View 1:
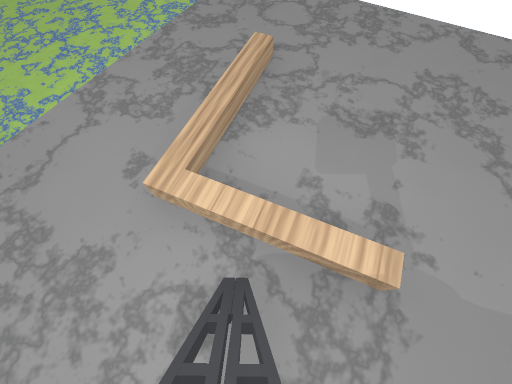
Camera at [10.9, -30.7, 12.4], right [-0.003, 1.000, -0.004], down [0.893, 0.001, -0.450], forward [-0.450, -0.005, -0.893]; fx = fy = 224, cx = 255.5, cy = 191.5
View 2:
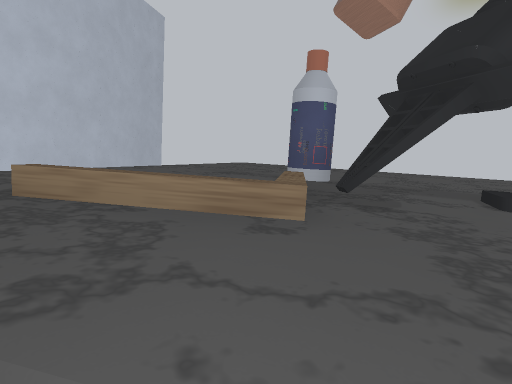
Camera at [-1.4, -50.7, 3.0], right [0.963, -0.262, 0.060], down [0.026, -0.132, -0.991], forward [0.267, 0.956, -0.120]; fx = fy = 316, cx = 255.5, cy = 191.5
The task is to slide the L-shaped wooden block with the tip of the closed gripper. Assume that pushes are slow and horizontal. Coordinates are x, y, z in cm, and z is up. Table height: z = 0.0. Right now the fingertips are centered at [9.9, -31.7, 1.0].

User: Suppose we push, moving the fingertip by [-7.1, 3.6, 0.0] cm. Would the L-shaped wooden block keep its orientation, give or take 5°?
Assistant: No
